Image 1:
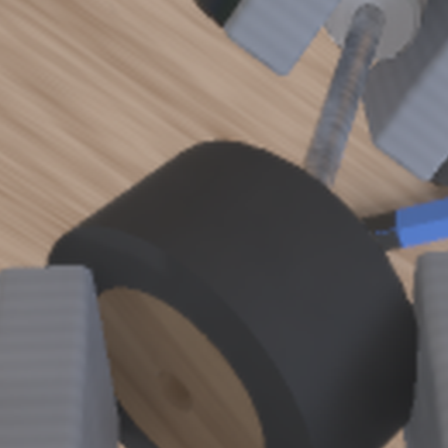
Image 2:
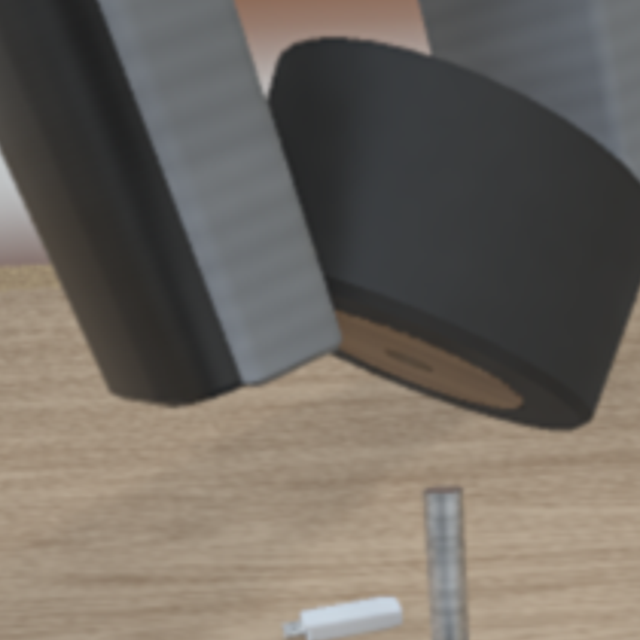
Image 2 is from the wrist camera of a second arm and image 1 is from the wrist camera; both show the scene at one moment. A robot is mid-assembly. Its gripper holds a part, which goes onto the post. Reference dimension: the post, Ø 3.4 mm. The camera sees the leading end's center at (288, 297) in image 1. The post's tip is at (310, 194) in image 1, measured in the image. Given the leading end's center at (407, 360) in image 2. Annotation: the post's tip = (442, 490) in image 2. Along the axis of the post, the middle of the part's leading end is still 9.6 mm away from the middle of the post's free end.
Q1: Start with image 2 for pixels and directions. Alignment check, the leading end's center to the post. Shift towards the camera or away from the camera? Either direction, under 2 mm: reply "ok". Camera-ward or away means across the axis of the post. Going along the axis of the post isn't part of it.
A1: towards
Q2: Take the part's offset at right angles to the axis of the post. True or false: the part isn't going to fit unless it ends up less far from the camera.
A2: True
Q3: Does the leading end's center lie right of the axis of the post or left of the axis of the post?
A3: left
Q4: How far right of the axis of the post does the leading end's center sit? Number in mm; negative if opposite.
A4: -2
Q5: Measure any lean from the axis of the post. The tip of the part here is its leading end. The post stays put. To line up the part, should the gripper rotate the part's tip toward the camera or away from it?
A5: Rotate the tip 15° away from the camera.
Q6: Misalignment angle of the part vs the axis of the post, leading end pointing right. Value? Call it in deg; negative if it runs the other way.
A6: -23
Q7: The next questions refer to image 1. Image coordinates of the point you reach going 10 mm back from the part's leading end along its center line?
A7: (214, 358)
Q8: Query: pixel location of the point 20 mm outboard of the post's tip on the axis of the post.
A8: (258, 350)
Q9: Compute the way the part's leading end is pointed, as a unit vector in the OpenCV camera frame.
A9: [0.65, -0.61, 0.45]
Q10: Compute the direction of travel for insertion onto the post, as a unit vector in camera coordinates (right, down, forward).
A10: [0.23, -0.79, 0.57]
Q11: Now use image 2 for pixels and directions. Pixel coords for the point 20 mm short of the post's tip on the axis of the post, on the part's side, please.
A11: (428, 206)
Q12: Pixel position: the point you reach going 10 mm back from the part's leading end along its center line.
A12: (449, 229)
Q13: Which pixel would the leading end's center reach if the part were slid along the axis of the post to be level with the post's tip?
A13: (415, 484)
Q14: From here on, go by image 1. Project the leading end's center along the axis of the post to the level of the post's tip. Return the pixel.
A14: (311, 227)
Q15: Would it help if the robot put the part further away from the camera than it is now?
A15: No
